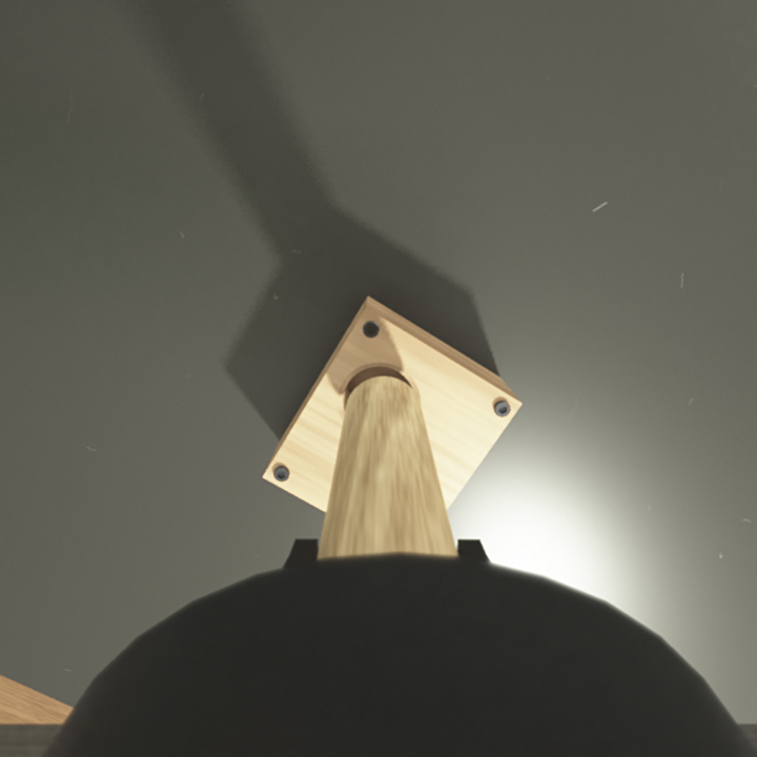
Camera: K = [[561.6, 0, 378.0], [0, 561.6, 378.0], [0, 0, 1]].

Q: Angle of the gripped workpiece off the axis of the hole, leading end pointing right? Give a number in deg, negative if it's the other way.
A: 0
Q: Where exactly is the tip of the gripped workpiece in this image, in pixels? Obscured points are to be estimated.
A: [383, 413]
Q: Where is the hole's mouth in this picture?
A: [378, 403]
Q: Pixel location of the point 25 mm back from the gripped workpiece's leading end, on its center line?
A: [384, 438]
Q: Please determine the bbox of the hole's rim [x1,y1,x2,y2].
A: [342, 367, 415, 437]
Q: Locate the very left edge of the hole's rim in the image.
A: [342, 403]
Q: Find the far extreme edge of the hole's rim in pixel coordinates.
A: [379, 437]
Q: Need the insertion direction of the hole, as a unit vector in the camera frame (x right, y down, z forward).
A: [0.00, -0.25, 0.97]
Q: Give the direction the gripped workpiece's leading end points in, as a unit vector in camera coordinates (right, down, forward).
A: [0.00, -0.25, 0.97]
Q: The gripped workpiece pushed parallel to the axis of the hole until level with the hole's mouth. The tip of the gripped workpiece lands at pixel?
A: [383, 403]
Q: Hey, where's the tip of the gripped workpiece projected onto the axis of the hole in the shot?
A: [379, 413]
